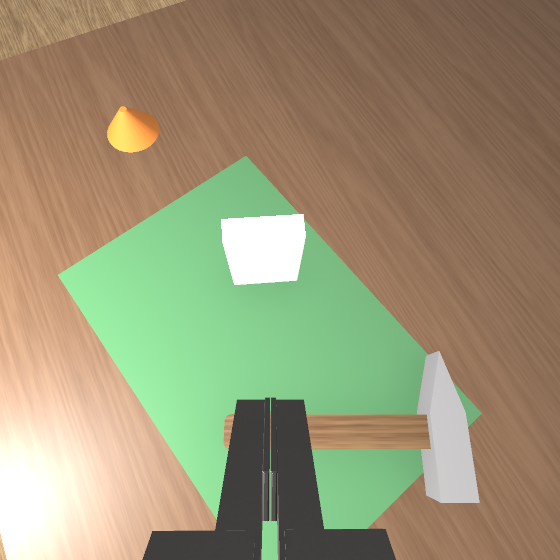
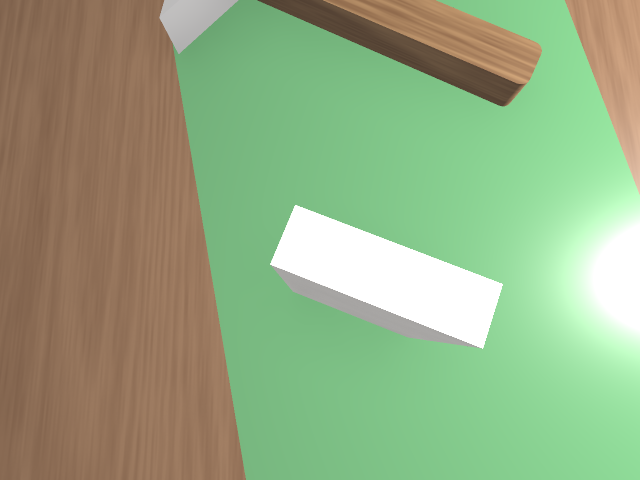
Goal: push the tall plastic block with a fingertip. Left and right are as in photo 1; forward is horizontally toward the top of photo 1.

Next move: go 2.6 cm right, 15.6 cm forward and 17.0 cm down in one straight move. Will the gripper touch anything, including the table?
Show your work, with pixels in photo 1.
Path of the gripper's tip: (270, 416) to (301, 224)
Height above the table: 24.4 cm to 7.4 cm
After 19.4 cm, a finger hits the tall plastic block at (288, 237).
Answer: Yes.
